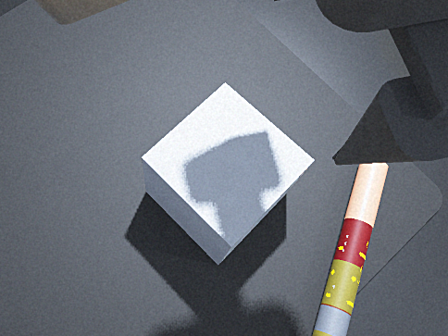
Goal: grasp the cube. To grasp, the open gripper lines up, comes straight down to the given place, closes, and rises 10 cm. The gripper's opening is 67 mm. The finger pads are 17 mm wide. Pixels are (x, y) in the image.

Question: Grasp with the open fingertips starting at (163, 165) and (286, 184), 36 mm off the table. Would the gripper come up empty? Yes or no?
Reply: Yes
